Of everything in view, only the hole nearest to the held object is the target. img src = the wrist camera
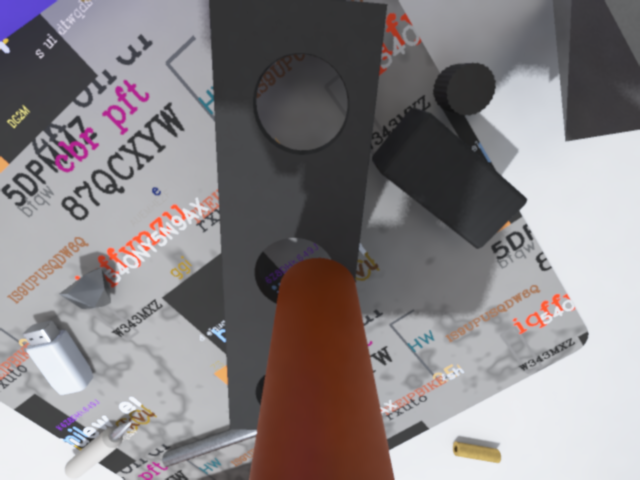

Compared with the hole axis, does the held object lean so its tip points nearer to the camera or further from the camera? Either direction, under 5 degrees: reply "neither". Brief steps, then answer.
If it were straight, the held object would be seen about 32° from end-on
It's seen about 32° from end-on
Its tail end leans 32 - 32 = 0°
=> neither

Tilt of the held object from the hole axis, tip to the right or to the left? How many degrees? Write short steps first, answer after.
Tip at [317, 292]
50 mm back along its center line: [320, 395]
If it were straight, that would be at [320, 395]
The difference has a component of 0.0 px to the left
At about 3.82 px/mm, that's 0.0 / 3.82 = 0.0 mm
Its tail end leans asin(0.0 / 50) = 0° that way
=> 0 degrees

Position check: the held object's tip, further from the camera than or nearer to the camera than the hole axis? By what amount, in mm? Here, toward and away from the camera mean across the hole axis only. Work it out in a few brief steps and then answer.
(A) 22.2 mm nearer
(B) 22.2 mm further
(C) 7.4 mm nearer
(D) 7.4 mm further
Tip at [317, 292], hole at [294, 274]
Gap along the axis ≈ 0.2 mm
Pushed straight in, it lands at [317, 291]
Its miss has a component of 16.9 px further from the camera
Scale that way ≈ 2.27 px/mm
Offset = 16.9 / 2.27 = 7.4 mm
=> D

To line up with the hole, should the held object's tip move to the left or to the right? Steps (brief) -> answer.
Tip at [317, 292], hole at [294, 274]
Gap along the axis ≈ 0.2 mm
Pushed straight in, it lands at [317, 291]
Its miss has a component of 23.7 px to the right
Scale that way ≈ 2.63 px/mm
Offset = 23.7 / 2.63 = 9.0 mm
=> Left
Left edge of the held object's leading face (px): [279, 291]
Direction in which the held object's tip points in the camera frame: [-0.04, -0.40, 0.92]
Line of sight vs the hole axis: 30 degrees
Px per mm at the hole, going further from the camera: 2.3
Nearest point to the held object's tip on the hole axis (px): [294, 274]
